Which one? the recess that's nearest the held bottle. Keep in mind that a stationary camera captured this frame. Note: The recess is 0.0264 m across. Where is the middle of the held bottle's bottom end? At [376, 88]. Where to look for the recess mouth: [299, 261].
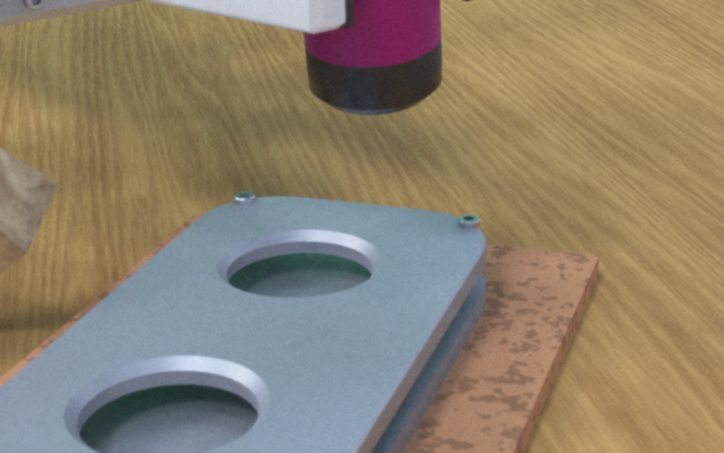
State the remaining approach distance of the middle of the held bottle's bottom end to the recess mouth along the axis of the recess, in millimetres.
30.3 mm
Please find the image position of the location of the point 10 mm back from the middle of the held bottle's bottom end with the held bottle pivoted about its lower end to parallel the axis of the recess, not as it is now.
[374, 32]
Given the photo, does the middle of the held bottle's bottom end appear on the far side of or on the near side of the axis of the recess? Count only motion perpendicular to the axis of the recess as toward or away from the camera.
Far side
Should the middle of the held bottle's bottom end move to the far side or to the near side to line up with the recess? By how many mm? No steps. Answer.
Near side, 4.4 mm
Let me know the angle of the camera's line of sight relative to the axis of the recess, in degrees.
66 degrees
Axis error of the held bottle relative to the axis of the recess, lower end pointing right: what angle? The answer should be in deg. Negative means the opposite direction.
+2
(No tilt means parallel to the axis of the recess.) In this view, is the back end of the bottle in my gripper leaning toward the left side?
Yes
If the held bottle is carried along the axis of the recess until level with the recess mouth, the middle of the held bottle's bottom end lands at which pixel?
[379, 249]
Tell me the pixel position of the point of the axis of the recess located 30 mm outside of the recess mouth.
[291, 101]
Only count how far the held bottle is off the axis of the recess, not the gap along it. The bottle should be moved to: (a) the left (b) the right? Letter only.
a
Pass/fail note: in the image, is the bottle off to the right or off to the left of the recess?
Off to the right
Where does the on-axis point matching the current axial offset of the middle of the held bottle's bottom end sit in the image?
[291, 99]
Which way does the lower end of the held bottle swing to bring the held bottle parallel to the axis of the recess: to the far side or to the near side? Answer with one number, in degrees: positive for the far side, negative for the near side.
-10
